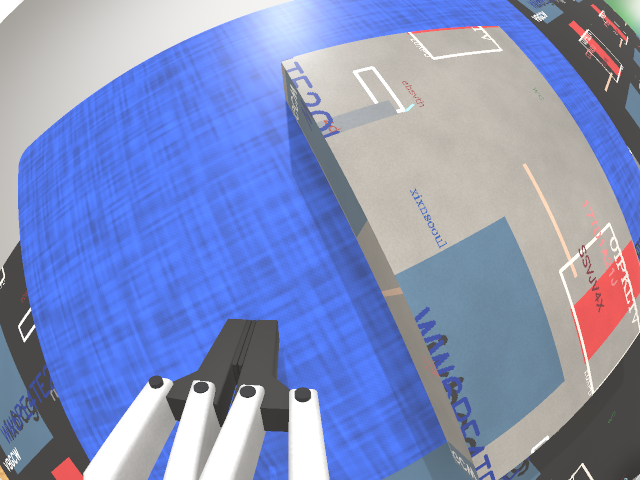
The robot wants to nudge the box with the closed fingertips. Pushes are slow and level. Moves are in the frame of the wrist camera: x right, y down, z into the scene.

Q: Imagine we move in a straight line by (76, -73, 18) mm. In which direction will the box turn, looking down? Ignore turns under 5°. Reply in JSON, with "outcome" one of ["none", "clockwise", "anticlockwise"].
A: {"outcome": "clockwise"}
